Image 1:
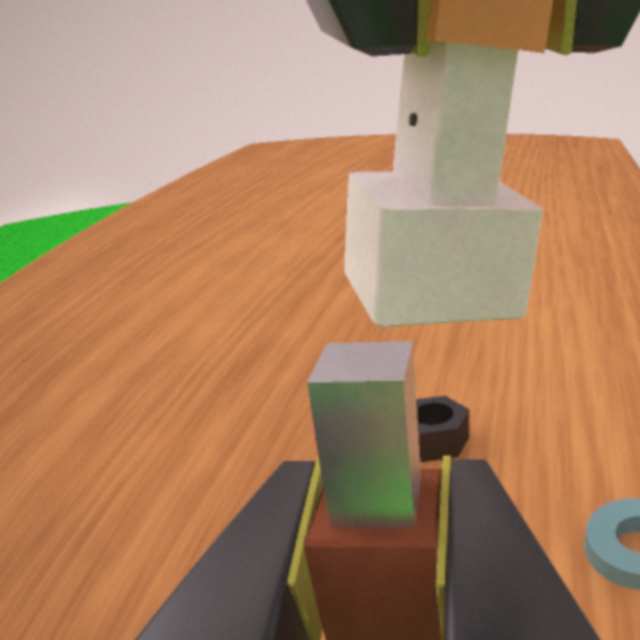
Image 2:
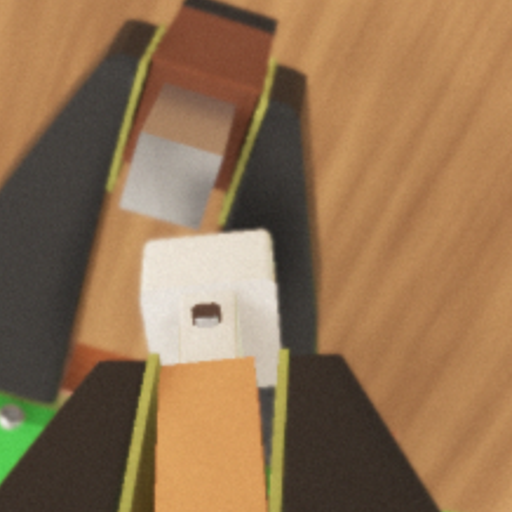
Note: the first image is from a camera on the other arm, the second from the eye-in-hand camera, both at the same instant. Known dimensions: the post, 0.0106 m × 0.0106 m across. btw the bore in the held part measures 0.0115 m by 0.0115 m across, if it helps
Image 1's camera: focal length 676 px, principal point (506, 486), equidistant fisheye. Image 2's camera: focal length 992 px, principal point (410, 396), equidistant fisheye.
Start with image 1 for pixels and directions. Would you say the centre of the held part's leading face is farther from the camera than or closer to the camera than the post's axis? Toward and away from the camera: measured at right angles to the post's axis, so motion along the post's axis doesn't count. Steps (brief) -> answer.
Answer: Image 1: leading end at (430, 293), post at (362, 360)
Image 2: leading end at (212, 287), post at (170, 182)
Let g be the gap along the axis, d the offset away from image 1's camera, and s the offset to the right in image 1
s ≈ 7.6 mm
In image 1 it looks 6.0 mm out along the axis: 0.91 g + 0.41 d - 0.02 s = 6.0
In image 2 it looks 10.1 mm out along the axis: 0.41 g - 0.9 d - 0.16 s = 10.1
Solving: g = 10.3 mm, d = -7.9 mm
Answer: closer
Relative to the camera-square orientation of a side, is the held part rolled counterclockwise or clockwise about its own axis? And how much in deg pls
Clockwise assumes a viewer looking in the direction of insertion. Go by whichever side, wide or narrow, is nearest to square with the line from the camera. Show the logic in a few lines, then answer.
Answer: Across its leading end, its midline runs from (357, 297) to (499, 290)
Square to the camera, that would run from (356, 288) to (505, 299)
So it's rolled about 20° counterclockwise
Answer: 20° counterclockwise
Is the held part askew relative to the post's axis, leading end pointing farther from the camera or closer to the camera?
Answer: farther
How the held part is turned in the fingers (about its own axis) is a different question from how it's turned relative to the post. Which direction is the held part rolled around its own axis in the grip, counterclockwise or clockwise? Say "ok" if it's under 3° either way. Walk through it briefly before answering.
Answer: Across its leading end, its midline runs from (357, 297) to (499, 290)
Square in the fingers, that would run from (357, 297) to (499, 290)
So it's rolled about 0°
Answer: ok
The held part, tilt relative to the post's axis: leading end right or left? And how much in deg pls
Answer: 6° left
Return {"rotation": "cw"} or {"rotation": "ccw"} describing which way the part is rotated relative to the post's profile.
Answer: {"rotation": "ccw"}
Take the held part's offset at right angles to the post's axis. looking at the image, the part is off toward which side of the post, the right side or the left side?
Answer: the right side
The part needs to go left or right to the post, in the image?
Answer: Left
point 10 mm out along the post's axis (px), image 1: (355, 277)
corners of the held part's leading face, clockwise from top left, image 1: (342, 271), (473, 265), (529, 319), (375, 329)
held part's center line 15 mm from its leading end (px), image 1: (446, 142)
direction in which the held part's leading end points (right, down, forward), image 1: [-0.13, 0.79, 0.60]
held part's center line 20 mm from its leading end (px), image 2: (214, 393)
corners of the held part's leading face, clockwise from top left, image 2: (143, 240), (269, 228), (277, 331), (160, 342)
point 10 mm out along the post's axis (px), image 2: (158, 216)
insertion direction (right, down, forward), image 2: [-0.08, -0.58, 0.81]
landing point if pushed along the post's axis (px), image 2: (220, 248)
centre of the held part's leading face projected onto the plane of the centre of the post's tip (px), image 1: (434, 386)
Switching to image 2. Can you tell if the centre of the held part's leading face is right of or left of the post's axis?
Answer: right
